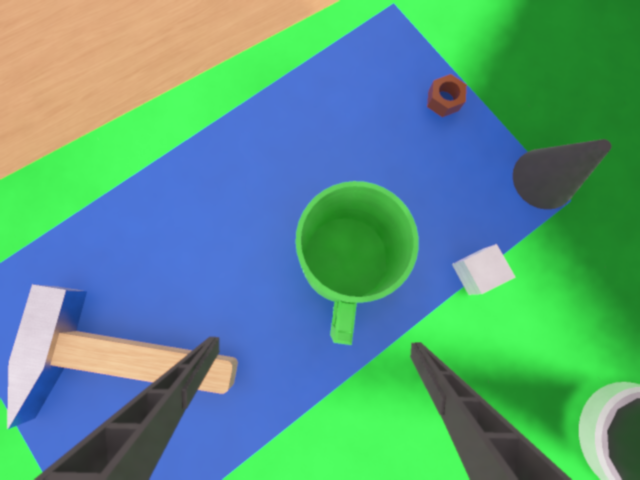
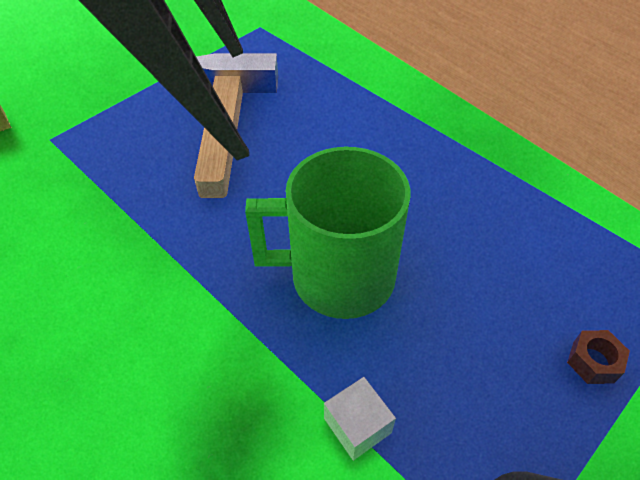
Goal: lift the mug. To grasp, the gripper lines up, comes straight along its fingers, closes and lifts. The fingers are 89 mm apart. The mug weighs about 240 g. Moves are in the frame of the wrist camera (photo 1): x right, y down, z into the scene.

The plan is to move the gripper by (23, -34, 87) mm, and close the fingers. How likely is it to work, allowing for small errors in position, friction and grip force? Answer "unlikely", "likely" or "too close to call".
likely

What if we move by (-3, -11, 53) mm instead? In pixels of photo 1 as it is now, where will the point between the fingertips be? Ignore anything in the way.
(312, 303)

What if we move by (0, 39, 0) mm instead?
(315, 430)
